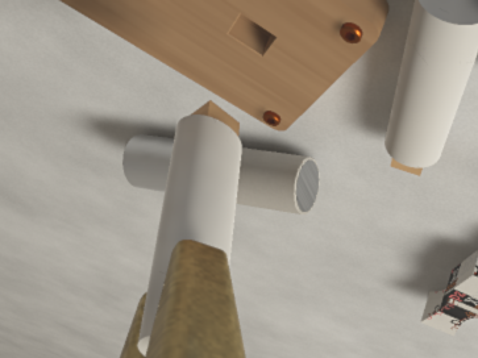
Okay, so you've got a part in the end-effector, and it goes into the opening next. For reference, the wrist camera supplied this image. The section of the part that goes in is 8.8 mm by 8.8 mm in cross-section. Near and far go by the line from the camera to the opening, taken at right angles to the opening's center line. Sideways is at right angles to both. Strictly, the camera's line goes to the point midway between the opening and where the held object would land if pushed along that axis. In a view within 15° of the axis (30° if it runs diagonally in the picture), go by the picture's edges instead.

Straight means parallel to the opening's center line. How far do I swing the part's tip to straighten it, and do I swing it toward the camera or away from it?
18°, toward the camera
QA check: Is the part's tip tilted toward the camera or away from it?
The tip is tilted 18° away from the camera.
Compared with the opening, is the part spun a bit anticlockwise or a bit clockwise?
clockwise
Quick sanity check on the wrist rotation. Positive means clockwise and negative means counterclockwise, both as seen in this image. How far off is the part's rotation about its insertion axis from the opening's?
19°
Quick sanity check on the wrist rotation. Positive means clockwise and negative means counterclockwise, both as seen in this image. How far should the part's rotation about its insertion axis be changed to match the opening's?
-19°
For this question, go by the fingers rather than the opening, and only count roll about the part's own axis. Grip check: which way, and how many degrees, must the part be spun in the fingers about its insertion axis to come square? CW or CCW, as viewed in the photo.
CCW 19°
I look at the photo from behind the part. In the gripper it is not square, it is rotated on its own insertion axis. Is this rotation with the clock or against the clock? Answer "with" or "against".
with
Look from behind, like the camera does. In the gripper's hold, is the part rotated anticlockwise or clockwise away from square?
It's rotated clockwise by 19 degrees.
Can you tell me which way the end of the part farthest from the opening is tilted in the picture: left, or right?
Right
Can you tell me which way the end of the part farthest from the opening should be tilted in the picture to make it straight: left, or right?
Left
